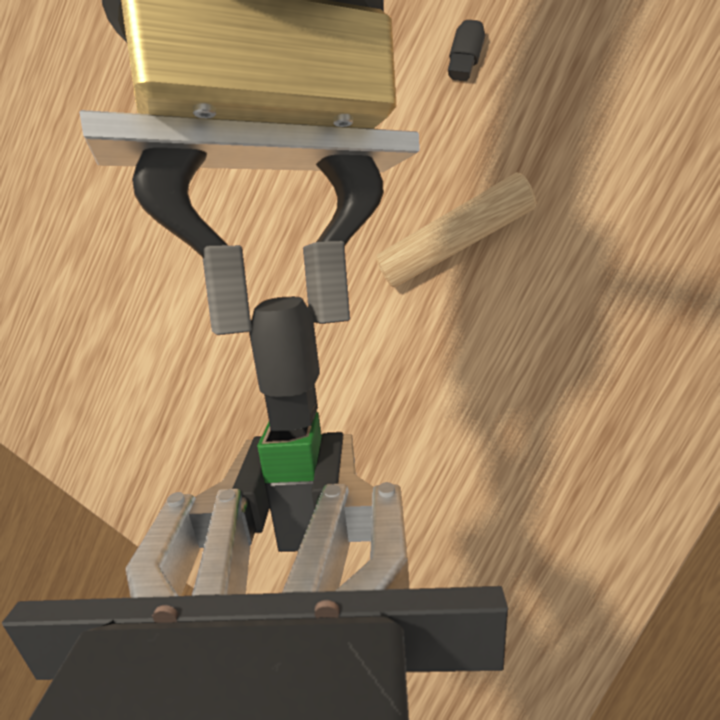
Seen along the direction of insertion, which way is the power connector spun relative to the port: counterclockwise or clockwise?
It's spun clockwise.

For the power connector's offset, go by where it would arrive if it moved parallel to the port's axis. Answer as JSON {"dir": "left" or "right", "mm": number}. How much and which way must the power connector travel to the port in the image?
{"dir": "left", "mm": 2}
